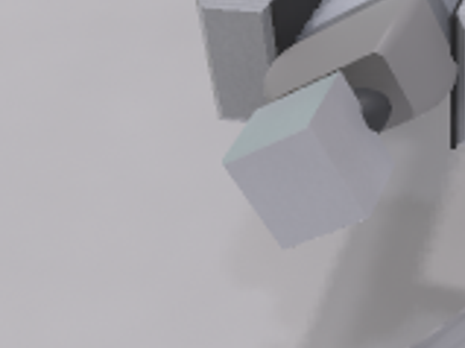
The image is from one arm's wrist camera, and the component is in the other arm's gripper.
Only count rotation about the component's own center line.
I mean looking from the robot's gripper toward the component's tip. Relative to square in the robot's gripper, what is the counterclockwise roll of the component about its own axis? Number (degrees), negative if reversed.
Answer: -28

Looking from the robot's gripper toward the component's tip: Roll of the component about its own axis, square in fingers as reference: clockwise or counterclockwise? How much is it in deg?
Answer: clockwise, 28°

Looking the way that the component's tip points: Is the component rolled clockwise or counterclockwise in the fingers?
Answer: clockwise

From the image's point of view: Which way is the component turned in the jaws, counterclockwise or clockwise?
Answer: counterclockwise
